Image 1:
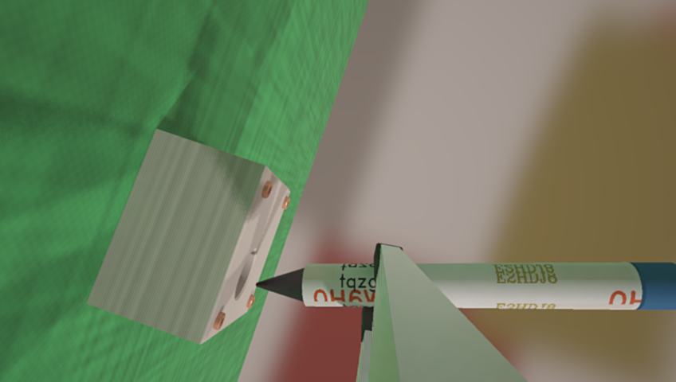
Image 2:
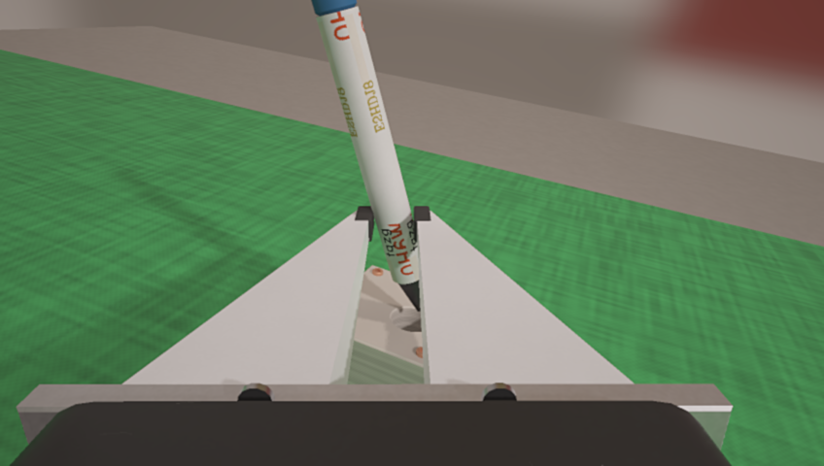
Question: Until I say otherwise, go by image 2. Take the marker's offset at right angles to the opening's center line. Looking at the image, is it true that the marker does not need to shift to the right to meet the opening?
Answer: Yes

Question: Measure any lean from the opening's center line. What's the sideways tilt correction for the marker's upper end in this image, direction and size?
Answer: Right, 21°
